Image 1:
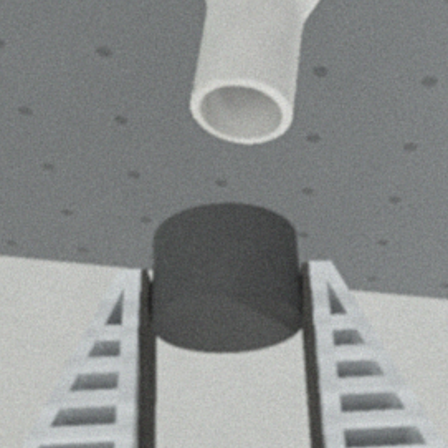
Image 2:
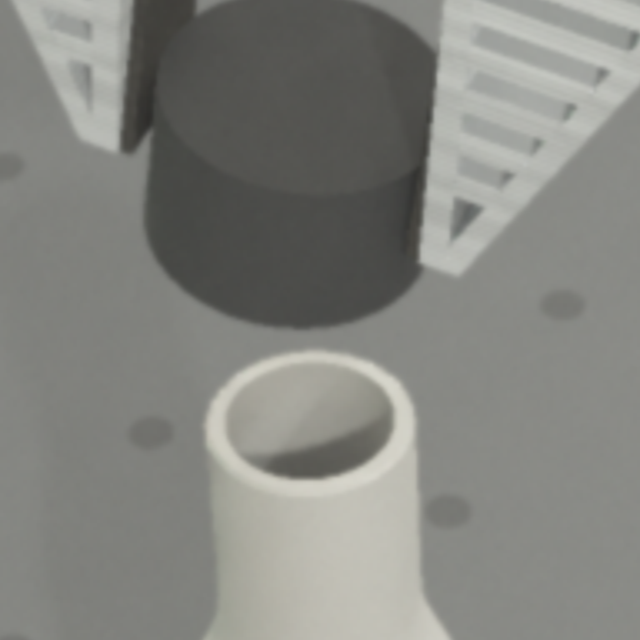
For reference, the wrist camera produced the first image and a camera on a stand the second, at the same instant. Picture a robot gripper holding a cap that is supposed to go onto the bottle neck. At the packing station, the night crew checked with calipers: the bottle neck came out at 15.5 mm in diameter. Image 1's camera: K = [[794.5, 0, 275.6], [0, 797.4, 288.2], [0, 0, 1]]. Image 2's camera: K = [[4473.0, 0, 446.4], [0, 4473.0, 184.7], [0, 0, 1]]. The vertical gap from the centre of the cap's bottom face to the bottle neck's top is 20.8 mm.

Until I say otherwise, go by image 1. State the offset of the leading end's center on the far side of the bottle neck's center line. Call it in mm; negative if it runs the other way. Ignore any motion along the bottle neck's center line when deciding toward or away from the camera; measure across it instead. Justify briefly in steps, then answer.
Image 1: leading end at [225, 239], bottle neck at [241, 113]
Image 2: leading end at [287, 227], bottle neck at [309, 420]
Let g be the gap along the axis, d the offset away from image 1's camera, and s the offset to the right in image 1
s ≈ 0.4 mm
In image 1 it looks 17.7 mm out along the axis: 0.79 g + 0.61 d = 17.7
In image 2 it looks 13.7 mm out along the axis: 0.72 g - 0.59 d - 0.36 s = 13.7
Solving: g = 20.9 mm, d = 2.0 mm
So: 2.0
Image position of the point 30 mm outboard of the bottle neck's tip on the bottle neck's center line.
[215, 290]
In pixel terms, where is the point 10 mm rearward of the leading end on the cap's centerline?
[227, 303]
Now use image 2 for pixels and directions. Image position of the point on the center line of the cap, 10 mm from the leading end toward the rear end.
[301, 125]
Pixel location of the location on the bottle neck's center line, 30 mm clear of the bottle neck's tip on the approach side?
[291, 109]
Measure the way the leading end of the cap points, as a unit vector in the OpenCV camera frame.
[-0.12, 0.71, 0.69]
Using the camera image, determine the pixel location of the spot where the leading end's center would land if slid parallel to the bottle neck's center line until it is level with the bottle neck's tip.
[300, 439]
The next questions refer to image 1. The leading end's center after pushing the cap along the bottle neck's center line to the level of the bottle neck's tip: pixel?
[242, 122]
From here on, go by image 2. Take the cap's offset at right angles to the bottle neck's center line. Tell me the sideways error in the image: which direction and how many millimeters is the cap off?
Left, 0.7 mm
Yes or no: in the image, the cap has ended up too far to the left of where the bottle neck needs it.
Yes
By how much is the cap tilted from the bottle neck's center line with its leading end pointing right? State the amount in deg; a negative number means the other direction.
-8
